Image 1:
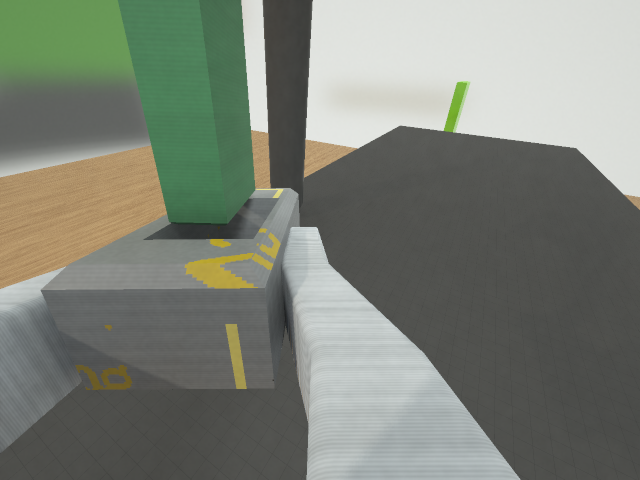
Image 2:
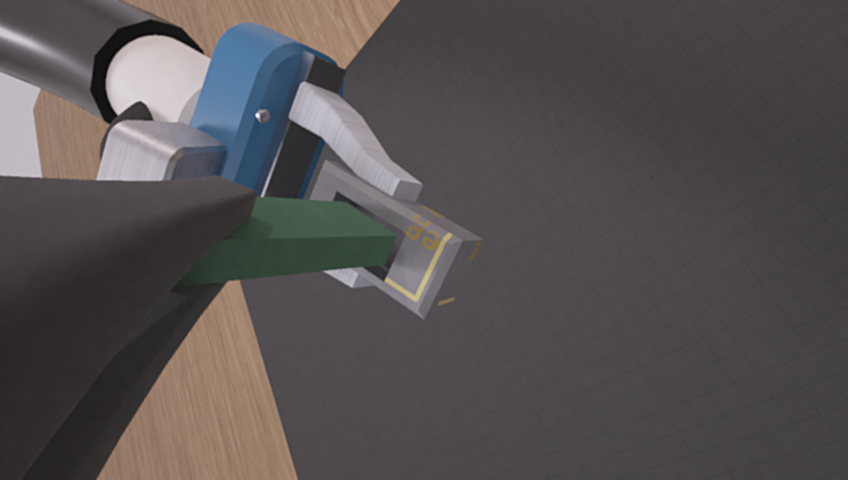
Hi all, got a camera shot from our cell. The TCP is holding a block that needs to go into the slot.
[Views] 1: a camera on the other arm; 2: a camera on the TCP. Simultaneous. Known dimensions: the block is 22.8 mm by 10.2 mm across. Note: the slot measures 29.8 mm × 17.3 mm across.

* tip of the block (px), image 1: (220, 206)
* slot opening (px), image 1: (228, 213)
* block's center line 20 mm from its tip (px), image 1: (205, 99)
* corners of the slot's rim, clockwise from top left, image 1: (142, 239), (213, 198), (279, 197), (253, 238)
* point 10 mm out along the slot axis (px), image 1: (221, 163)
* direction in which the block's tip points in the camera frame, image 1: [-0.03, 0.90, 0.44]
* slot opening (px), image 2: (359, 235)
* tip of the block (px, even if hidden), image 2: (366, 232)
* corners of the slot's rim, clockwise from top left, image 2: (336, 190), (406, 233), (384, 282), (317, 237)
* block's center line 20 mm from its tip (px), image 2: (320, 233)
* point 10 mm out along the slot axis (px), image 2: (340, 235)
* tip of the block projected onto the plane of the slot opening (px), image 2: (367, 232)
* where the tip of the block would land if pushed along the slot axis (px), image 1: (221, 210)

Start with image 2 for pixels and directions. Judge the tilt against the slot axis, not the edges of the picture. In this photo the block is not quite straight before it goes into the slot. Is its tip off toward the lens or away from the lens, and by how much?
Toward the lens, 5°

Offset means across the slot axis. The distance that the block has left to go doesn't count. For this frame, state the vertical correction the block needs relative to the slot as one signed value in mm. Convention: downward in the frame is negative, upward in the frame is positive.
-1 mm

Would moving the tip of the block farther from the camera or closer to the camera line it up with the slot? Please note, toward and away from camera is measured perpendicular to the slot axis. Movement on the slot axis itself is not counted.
farther

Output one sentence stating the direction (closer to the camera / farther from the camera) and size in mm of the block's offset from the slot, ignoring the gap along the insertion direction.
The block is 3 mm closer to the camera.

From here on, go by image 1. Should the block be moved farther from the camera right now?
No

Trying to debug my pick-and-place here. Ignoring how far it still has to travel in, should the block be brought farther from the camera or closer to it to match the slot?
Closer
